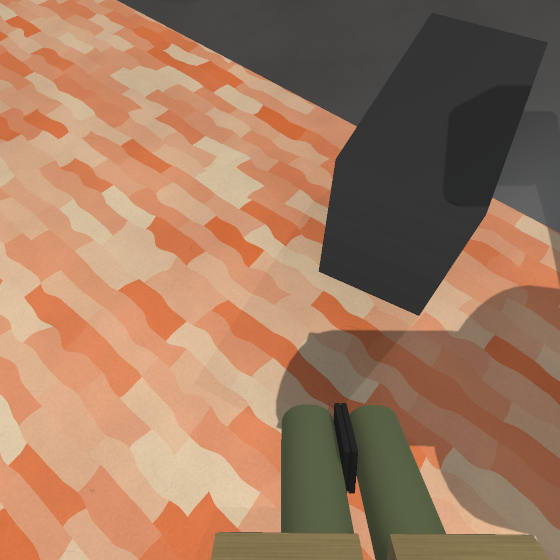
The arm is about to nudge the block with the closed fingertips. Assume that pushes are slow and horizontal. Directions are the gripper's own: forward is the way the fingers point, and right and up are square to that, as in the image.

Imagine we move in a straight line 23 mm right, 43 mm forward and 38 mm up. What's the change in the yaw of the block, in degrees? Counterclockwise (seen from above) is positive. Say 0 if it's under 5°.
0
